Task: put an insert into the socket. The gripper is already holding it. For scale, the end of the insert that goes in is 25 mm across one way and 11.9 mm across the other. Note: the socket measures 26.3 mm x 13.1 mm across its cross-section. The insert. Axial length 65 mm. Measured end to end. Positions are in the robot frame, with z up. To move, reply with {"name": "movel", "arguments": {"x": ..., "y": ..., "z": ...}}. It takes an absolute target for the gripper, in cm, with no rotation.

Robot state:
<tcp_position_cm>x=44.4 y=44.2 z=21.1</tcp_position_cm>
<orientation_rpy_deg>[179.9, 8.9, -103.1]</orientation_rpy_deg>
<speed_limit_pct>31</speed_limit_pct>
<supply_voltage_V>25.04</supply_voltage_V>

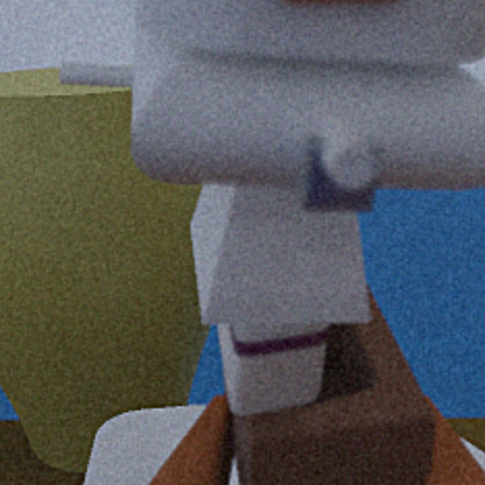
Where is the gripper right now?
x=44.4 y=44.2 z=21.1
